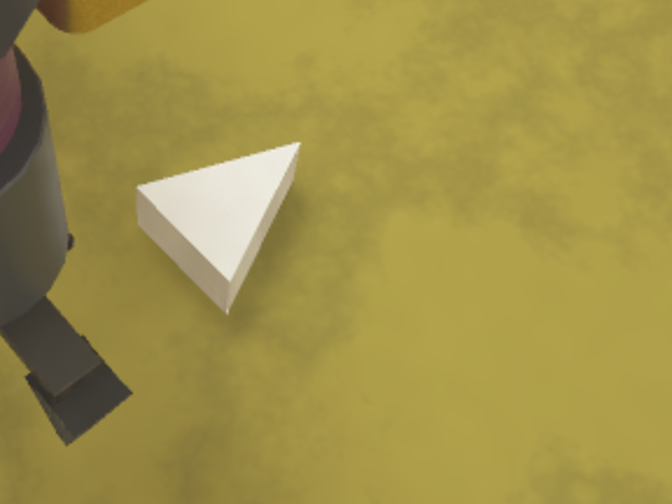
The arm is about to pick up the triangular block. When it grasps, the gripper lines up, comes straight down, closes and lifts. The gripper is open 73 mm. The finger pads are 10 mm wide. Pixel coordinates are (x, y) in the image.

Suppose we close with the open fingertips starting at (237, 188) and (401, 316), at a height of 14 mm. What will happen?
A finger hits the triangular block on the way in.
